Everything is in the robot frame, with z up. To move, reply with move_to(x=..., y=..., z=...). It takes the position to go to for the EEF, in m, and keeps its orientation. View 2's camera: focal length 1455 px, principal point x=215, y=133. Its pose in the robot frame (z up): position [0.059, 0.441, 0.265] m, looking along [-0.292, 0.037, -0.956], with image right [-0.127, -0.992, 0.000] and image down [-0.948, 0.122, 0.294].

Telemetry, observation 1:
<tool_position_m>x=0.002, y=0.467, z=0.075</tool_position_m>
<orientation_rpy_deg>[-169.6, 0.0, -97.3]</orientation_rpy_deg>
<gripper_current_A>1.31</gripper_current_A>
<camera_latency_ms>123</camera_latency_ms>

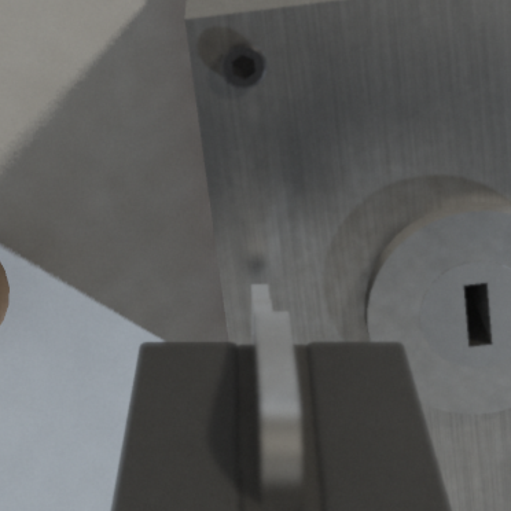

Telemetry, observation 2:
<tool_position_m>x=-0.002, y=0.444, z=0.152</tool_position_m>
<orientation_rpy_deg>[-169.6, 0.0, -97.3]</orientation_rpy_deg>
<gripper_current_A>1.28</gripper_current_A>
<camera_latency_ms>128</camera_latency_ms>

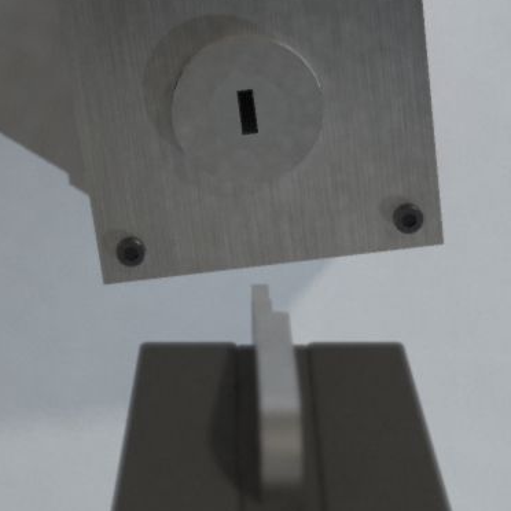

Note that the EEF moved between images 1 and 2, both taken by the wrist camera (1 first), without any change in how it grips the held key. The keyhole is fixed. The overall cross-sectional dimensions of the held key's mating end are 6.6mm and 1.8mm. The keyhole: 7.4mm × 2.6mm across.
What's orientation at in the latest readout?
[-169.6, 0.0, -97.3]
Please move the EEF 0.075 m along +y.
move_to(x=-0.002, y=0.519, z=0.152)
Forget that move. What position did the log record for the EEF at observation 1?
x=0.002, y=0.467, z=0.075
